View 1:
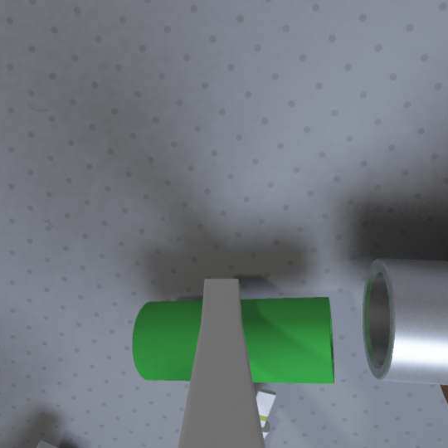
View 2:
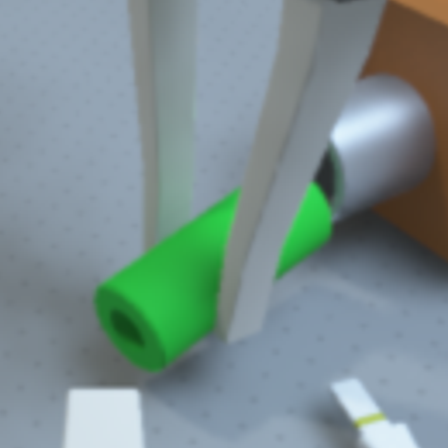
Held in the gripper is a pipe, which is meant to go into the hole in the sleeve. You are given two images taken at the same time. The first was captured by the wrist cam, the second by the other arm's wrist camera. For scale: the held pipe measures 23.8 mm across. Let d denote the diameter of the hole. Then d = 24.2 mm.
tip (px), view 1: (331, 339)
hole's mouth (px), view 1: (375, 317)
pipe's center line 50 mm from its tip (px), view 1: (166, 340)
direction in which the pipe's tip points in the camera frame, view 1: [0.97, -0.07, -0.25]
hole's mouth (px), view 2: (301, 168)
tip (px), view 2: (293, 207)
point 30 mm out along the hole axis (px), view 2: (205, 206)
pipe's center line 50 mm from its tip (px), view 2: (146, 315)
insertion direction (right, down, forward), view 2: [0.86, -0.38, 0.36]
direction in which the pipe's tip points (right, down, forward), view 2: [0.74, -0.55, 0.38]
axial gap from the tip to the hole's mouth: 10.4 mm
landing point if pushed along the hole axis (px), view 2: (325, 194)
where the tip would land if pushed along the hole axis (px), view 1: (369, 341)
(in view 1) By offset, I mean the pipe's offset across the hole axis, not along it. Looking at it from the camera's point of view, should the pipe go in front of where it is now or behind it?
front
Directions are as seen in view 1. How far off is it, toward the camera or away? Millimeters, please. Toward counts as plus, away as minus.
-7.7 mm
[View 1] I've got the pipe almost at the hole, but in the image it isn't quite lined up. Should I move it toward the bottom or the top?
top
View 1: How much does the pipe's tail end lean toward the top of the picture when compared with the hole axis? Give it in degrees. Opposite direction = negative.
-4
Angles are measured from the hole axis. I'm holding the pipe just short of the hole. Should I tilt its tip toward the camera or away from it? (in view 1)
Away from the camera.
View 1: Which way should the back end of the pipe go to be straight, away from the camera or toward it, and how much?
Toward the camera, 11 degrees.
